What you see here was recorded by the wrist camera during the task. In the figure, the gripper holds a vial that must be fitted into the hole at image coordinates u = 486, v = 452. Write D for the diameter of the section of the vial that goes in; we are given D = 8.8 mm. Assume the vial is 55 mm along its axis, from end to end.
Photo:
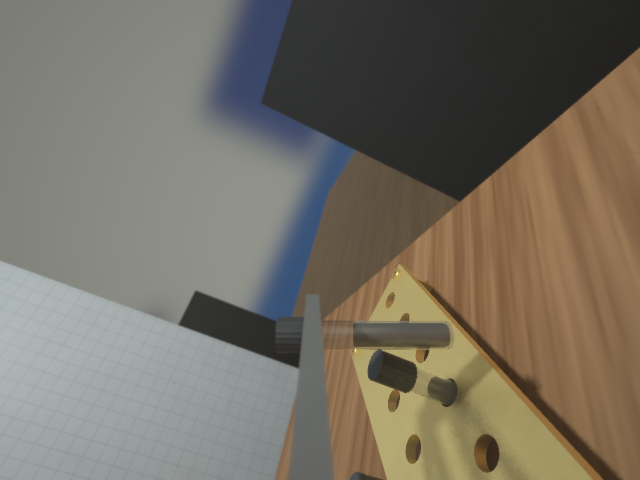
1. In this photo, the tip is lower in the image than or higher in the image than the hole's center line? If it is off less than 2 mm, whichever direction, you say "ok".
Higher
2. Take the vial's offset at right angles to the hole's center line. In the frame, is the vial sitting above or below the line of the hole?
Above
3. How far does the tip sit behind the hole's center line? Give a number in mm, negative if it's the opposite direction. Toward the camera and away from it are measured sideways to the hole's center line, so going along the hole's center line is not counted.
+5
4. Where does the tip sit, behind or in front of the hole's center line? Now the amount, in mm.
Behind, 5 mm
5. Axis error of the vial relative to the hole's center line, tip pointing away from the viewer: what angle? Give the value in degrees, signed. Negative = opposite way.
-14
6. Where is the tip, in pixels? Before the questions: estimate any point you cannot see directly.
[449, 335]
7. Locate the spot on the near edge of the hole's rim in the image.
[498, 460]
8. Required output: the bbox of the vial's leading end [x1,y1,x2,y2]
[444, 322, 453, 348]
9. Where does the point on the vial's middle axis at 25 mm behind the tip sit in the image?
[371, 334]
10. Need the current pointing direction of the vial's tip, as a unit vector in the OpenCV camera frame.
[1.00, 0.01, 0.02]
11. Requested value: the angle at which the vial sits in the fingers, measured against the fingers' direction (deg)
90°
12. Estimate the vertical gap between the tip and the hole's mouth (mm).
18 mm
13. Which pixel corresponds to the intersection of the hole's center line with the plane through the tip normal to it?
[433, 434]
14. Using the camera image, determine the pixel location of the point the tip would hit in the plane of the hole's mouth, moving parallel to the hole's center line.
[496, 354]
